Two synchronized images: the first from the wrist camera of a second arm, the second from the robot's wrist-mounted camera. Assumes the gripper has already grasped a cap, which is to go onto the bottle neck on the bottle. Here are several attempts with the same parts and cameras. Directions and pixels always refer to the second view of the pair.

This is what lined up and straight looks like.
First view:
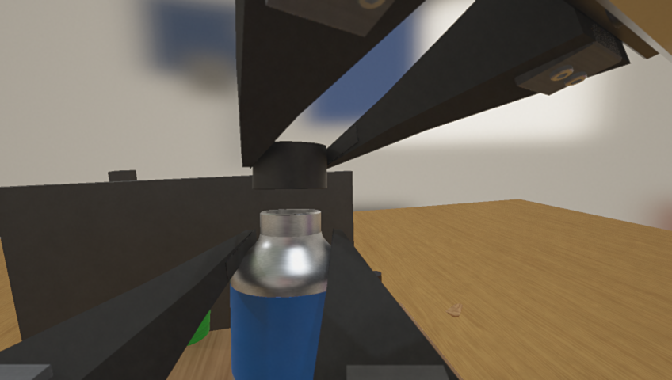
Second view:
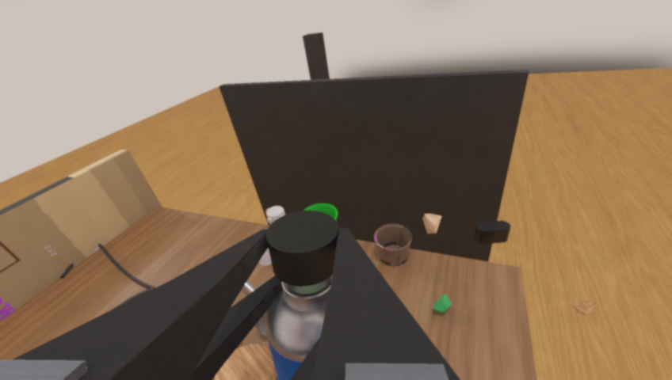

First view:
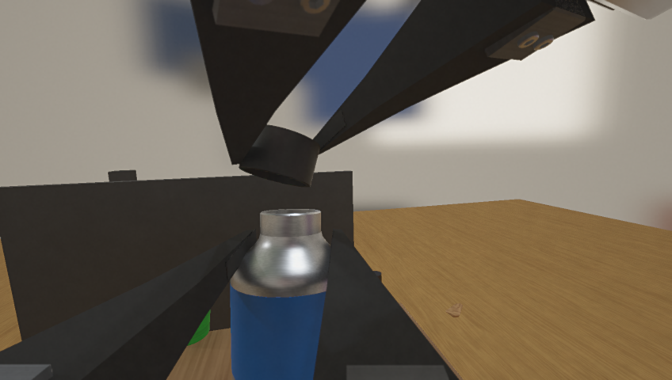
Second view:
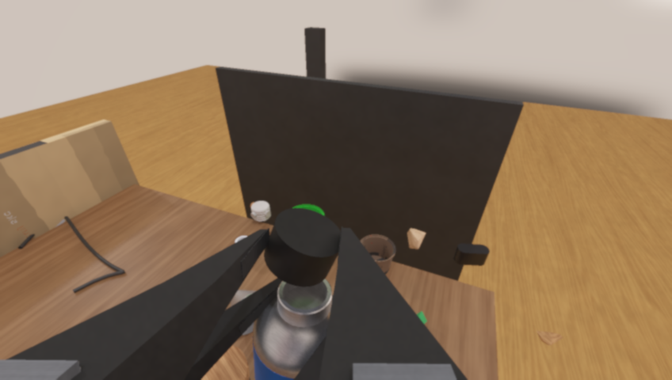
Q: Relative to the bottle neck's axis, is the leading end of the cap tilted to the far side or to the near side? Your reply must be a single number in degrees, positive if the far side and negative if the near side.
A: 2
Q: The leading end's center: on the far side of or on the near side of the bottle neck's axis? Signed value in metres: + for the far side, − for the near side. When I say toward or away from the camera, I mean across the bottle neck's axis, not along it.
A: 0.0061
